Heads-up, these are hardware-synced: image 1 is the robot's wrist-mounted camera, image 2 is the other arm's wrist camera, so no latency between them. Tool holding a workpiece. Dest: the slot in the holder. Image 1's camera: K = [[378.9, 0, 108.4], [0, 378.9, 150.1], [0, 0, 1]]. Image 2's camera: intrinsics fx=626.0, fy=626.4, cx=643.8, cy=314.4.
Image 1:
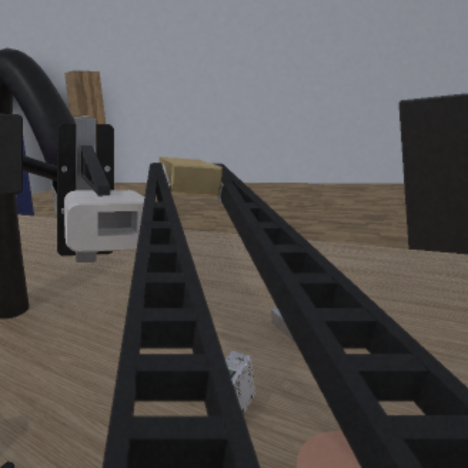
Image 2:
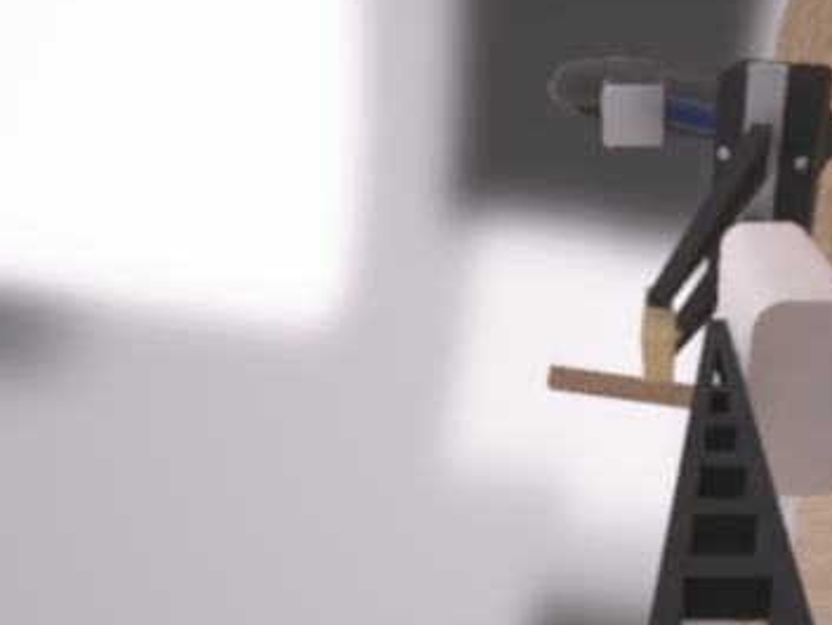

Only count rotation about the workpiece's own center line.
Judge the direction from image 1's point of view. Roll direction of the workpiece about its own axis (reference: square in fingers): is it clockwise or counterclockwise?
clockwise

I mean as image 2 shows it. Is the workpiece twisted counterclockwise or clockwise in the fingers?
counterclockwise

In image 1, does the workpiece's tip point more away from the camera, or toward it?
away
